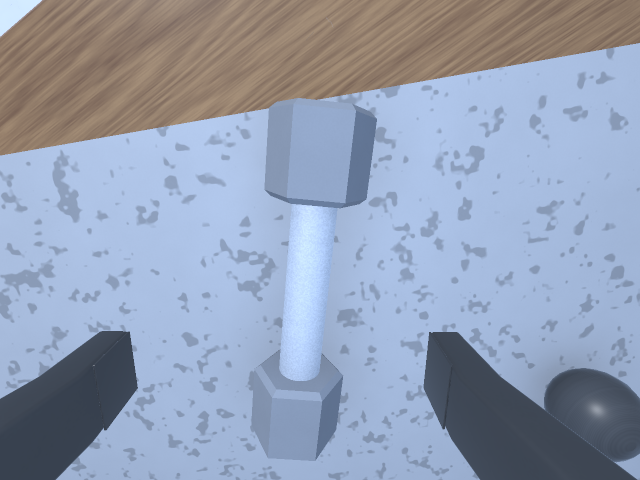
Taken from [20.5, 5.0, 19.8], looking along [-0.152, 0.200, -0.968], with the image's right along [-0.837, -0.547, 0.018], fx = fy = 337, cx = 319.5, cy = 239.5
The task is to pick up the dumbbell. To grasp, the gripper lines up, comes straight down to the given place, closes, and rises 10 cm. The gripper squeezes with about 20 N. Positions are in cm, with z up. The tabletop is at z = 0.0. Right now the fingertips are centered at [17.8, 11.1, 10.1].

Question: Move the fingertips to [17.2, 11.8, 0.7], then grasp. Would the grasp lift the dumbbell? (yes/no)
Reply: yes

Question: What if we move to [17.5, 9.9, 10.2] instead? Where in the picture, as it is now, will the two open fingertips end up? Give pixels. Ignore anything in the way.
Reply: [159, 339] and [458, 340]

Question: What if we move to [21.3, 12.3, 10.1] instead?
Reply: [15, 336] and [317, 336]
